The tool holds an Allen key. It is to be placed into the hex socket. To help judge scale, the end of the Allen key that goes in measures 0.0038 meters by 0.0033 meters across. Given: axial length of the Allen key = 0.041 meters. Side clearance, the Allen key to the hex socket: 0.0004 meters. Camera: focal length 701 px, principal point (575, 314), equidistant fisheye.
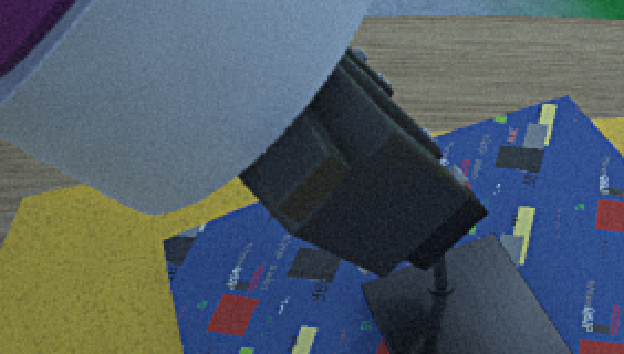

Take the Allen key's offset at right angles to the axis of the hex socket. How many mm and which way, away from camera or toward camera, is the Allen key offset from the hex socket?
1.3 mm toward the camera.
